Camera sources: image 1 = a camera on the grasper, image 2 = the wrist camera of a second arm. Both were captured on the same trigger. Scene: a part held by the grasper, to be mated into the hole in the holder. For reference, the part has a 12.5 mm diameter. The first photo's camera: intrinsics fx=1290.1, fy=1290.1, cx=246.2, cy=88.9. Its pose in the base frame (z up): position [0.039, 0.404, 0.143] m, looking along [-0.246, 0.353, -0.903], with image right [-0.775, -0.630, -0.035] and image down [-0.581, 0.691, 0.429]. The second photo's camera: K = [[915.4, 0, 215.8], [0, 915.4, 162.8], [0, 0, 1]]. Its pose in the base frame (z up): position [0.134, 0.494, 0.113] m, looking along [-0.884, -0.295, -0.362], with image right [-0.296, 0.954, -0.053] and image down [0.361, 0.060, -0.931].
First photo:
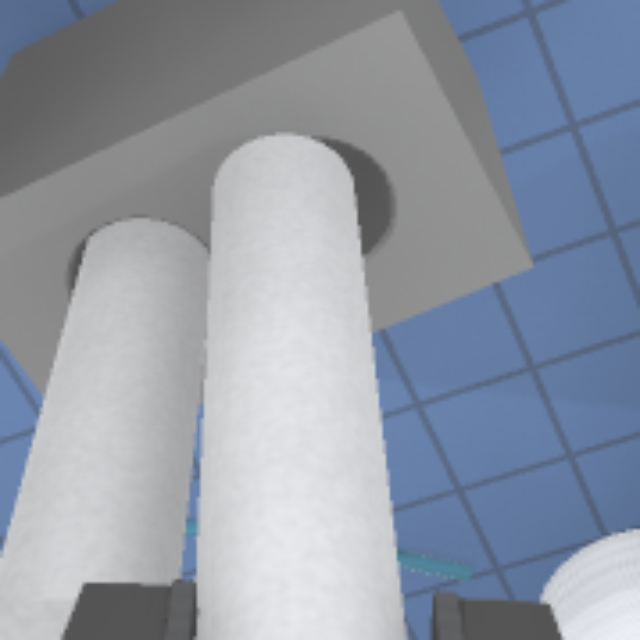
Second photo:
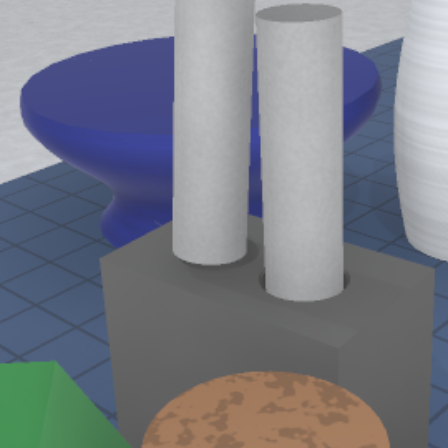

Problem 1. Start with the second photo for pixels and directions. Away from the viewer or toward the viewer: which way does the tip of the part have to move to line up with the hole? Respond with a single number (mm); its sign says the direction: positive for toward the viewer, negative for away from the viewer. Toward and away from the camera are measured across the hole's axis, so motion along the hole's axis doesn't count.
-3.7
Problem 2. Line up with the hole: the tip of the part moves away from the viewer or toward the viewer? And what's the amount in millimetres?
3.7 mm away
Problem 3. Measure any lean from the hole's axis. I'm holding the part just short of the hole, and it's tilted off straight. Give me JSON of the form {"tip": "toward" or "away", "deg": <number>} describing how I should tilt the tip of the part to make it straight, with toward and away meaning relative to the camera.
{"tip": "away", "deg": 3.5}
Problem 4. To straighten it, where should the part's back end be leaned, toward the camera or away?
It should be leaned toward the camera.
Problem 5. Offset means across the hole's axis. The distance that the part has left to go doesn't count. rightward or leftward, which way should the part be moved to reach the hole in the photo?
rightward
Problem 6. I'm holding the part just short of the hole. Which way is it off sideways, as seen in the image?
Left.
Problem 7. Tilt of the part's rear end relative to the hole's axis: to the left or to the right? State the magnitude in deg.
4.4° right
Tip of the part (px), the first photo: [283, 193]
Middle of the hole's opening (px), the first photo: [315, 209]
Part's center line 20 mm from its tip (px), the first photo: [289, 348]
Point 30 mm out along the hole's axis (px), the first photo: [320, 430]
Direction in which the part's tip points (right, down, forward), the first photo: [0.00, -0.51, 0.86]
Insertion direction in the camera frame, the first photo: [0.04, -0.43, 0.90]
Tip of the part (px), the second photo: [209, 249]
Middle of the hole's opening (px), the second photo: [218, 250]
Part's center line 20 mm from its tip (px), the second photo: [211, 135]
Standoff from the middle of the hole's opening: 2.0 mm
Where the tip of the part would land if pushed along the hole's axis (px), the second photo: [210, 260]
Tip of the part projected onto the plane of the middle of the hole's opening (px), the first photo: [283, 182]
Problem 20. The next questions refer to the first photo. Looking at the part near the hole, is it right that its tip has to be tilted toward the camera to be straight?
No
